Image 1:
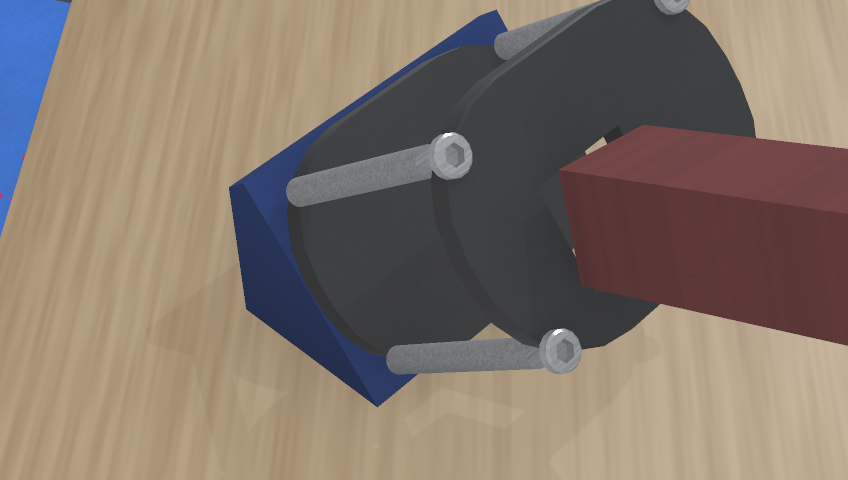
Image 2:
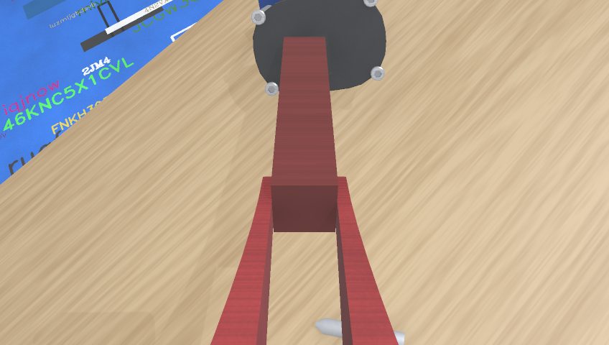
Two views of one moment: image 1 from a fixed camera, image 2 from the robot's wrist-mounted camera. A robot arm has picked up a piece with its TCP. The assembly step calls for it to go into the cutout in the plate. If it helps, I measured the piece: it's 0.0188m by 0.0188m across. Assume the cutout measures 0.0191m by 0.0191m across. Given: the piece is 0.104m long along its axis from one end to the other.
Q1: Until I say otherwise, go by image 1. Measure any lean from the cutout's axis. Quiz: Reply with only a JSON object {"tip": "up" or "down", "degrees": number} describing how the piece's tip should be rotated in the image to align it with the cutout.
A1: {"tip": "down", "degrees": 14}

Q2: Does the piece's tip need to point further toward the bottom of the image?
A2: Yes

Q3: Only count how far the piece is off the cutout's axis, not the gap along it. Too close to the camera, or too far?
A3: Too close.

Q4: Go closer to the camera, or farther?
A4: Farther.

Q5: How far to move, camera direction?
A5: 2.7 mm away from the camera.

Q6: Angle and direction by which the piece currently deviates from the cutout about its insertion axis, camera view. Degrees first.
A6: 9° clockwise

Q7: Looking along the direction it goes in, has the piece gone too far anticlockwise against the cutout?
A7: No

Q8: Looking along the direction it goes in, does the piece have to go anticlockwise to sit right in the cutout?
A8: Yes

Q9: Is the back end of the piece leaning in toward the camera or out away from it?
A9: away

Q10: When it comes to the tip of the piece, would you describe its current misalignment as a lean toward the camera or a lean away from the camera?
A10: Toward
